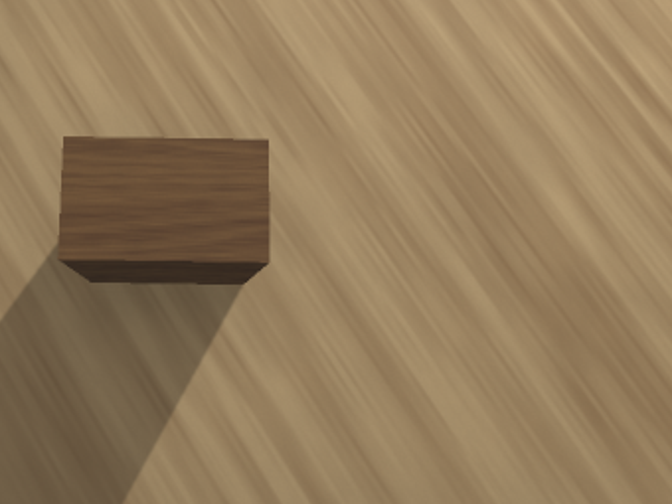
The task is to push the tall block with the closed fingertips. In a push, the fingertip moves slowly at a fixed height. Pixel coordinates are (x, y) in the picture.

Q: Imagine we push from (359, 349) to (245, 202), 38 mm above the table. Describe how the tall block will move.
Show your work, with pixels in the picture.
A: In the picture, it goes mostly up.
The center of mass is at (166, 221).
The push's line passes right of the center of mass.
Pushing up, right of the center of mass, turns it counterclockwise.
Answer: It slides, and turns counterclockwise by about 15° (seen from above).
